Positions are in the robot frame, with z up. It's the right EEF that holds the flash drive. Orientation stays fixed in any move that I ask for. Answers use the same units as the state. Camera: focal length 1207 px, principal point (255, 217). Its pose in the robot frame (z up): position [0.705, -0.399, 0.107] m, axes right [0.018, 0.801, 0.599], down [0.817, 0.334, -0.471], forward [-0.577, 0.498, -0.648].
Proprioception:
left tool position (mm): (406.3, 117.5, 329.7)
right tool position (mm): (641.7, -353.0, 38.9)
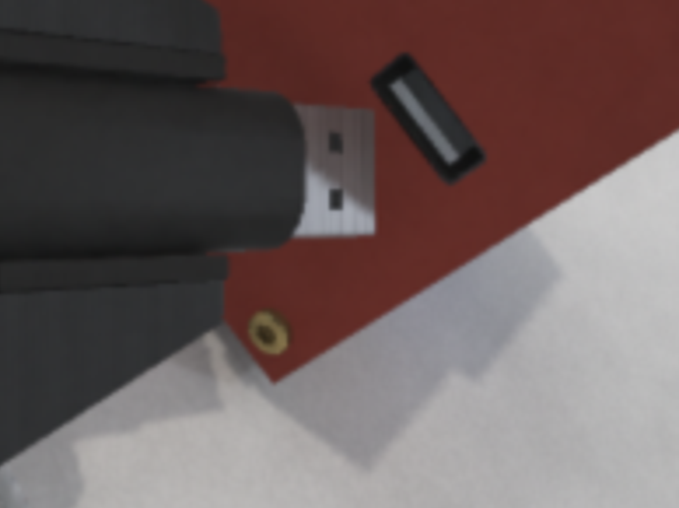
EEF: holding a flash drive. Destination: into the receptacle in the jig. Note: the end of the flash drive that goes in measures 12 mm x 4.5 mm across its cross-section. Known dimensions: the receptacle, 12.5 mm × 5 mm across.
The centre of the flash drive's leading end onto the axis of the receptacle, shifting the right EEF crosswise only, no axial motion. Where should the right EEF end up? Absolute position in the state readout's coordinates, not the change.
(641.6, -353.1, 45.1)
